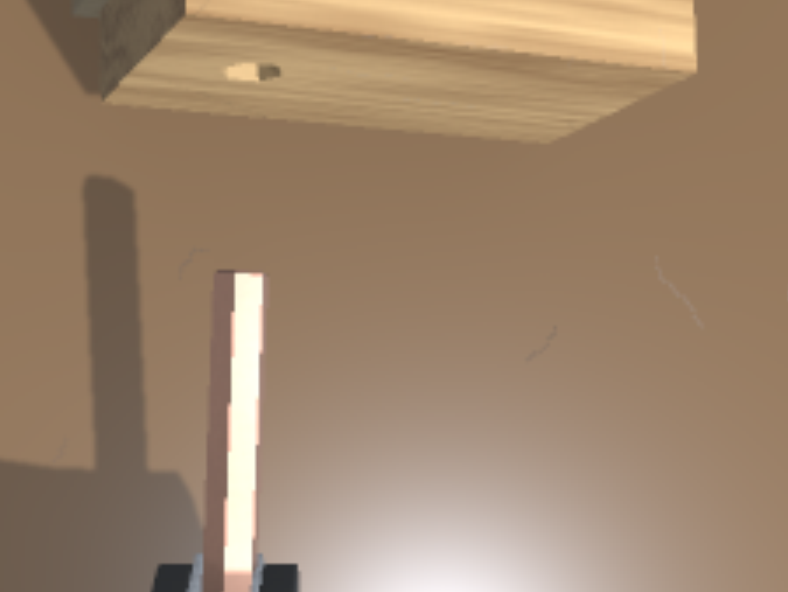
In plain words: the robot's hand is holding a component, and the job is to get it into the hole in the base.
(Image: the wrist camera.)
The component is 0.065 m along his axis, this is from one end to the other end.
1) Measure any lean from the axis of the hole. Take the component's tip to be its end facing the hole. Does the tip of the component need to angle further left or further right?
Further left
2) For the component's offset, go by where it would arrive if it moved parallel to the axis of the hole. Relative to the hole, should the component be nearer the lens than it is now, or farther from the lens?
Farther
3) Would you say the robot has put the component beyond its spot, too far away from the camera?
No
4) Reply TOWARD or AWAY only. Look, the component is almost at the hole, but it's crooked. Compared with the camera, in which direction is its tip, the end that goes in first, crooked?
TOWARD
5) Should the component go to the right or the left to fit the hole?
It should go to the right.
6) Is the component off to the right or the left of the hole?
It's off to the left.
